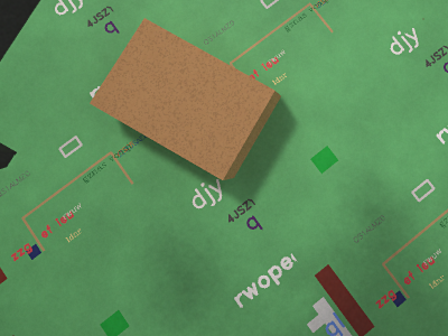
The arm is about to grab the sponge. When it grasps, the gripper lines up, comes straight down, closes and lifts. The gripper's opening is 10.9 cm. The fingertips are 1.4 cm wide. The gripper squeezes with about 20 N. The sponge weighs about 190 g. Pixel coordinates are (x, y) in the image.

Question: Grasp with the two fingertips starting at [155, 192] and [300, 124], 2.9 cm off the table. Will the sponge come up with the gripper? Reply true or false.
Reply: false
